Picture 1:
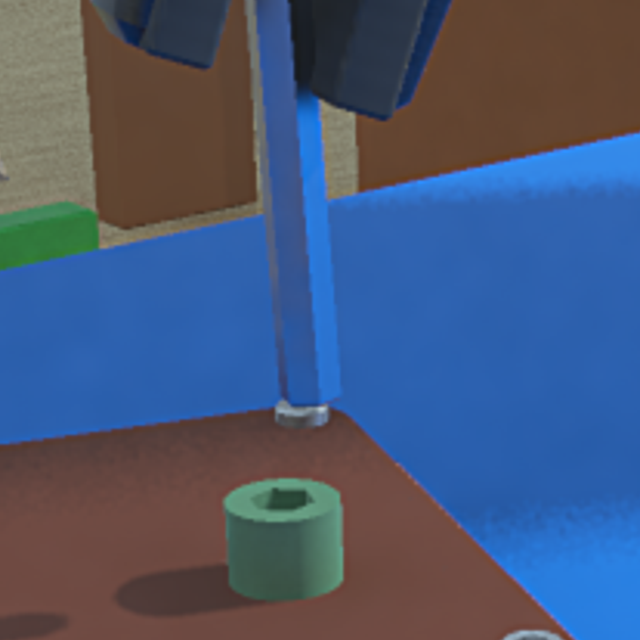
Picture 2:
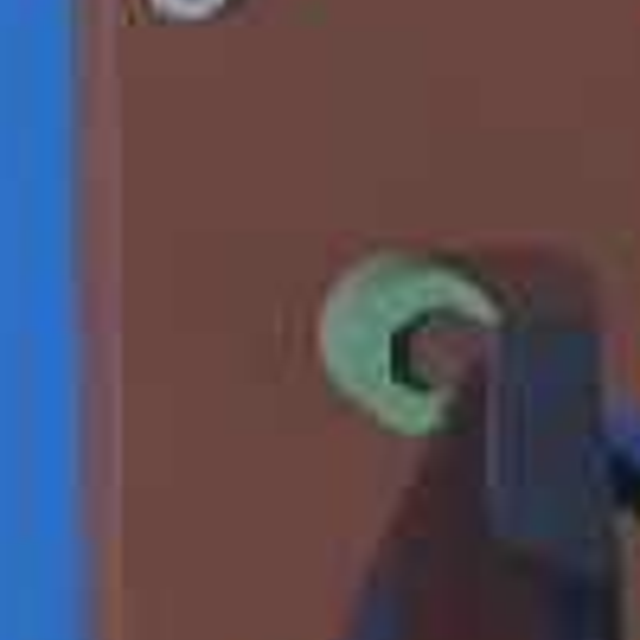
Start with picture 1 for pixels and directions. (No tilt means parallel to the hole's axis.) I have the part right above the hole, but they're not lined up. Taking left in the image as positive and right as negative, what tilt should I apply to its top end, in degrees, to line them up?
-2°
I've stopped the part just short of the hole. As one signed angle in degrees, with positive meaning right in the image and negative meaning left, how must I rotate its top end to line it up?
2°
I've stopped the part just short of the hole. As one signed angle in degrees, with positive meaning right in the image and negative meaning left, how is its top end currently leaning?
-2°
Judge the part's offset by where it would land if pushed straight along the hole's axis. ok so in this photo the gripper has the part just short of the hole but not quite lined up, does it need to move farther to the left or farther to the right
farther to the left
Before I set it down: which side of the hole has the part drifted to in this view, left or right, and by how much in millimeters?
Right, 2.9 millimeters
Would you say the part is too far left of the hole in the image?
No
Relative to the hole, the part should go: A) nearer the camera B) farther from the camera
B
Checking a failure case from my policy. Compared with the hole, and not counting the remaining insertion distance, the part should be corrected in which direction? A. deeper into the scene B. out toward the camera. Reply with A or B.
A
